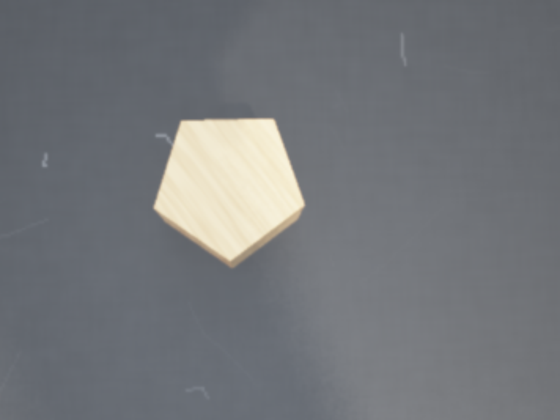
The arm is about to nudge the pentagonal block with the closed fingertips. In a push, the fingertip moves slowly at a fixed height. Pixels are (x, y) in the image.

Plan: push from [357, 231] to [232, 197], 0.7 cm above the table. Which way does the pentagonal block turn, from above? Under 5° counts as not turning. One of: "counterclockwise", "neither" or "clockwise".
neither
